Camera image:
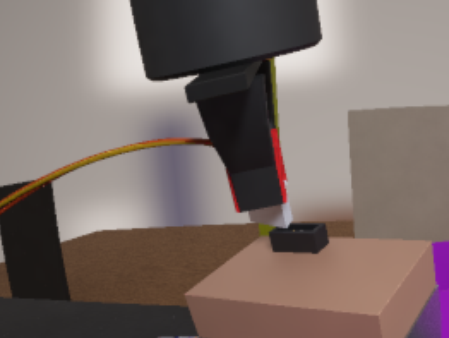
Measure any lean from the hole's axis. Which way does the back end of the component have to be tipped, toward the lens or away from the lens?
Away from the lens
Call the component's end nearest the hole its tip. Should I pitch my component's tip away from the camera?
No.
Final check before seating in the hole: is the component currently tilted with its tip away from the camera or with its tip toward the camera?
It is tilted with its tip 20° away from the camera.
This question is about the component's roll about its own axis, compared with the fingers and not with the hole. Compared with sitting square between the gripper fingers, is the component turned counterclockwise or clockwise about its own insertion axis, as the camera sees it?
Clockwise
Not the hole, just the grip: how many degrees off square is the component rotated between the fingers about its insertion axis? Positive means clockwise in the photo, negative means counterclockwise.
30°
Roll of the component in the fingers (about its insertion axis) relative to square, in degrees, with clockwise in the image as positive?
30°
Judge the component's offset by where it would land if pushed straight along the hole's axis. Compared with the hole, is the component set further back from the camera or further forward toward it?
Further back
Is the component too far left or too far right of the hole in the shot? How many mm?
Left, 11 mm
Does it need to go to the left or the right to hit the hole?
right
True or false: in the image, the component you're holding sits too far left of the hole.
True
